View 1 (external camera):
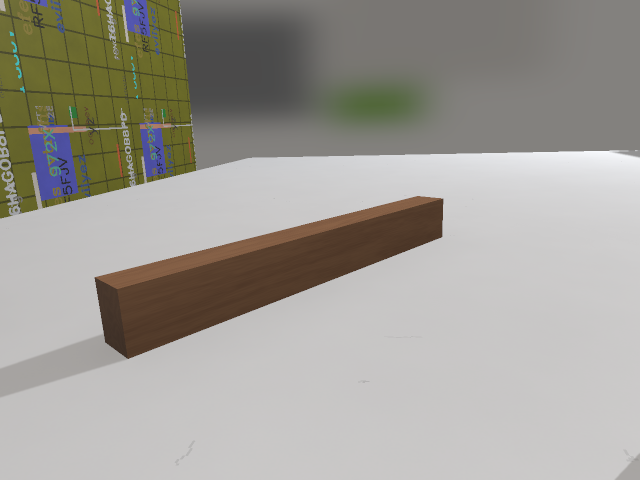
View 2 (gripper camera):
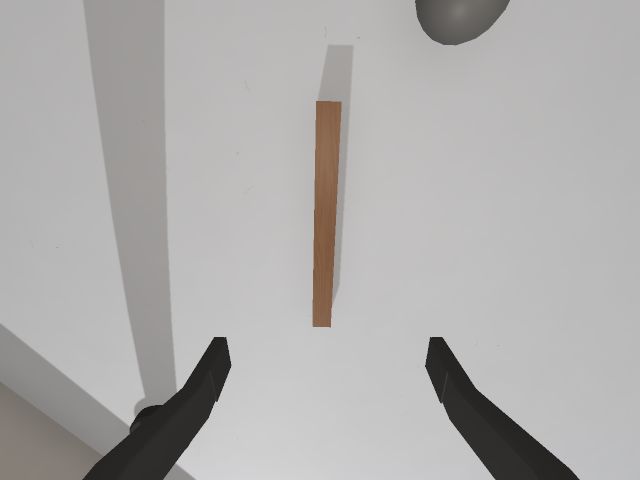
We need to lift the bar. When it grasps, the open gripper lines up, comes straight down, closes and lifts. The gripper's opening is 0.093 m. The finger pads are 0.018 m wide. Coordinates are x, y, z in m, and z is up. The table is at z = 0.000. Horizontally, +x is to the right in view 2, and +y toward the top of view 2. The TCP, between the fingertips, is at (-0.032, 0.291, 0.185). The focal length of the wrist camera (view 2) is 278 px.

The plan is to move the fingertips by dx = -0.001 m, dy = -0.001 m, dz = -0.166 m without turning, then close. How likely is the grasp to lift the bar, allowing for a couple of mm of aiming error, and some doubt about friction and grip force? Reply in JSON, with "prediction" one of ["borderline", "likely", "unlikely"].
{"prediction": "likely"}

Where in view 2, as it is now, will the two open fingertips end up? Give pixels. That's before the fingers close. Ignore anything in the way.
(280, 230) and (371, 229)

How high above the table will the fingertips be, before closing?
0.019 m
